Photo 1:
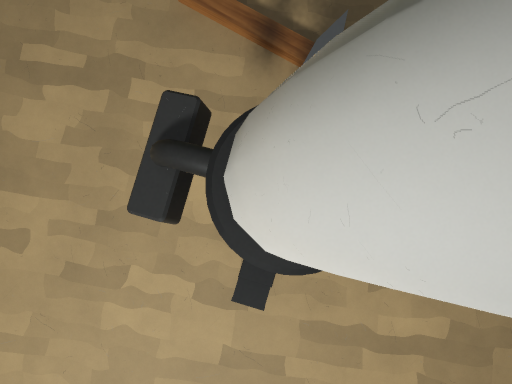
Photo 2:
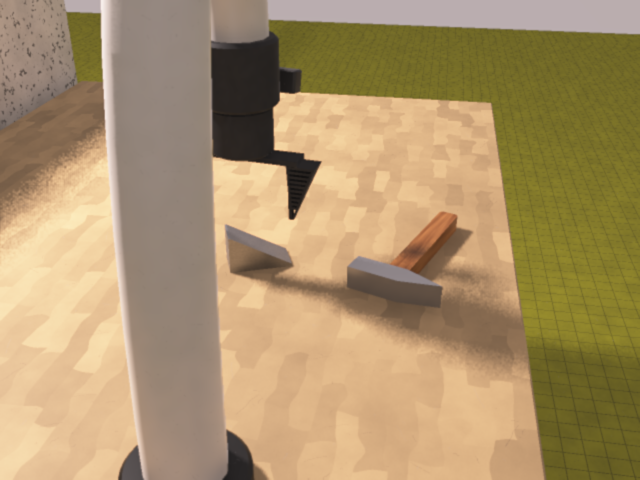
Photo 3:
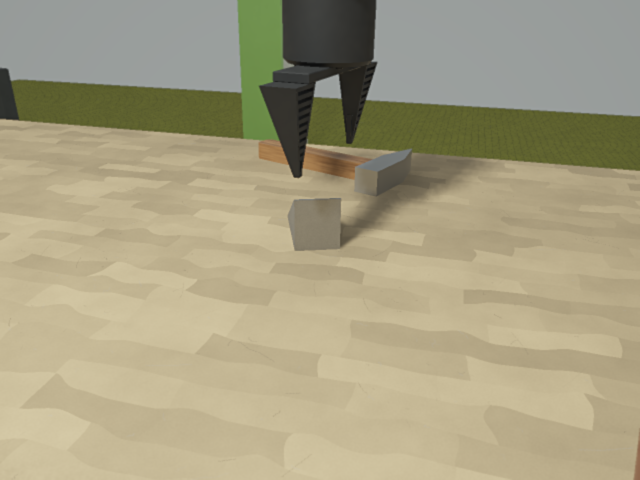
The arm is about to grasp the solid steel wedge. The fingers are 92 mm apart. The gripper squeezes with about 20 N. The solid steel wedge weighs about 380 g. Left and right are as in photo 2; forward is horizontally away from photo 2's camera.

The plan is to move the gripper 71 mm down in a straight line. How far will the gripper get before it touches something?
About 65 mm
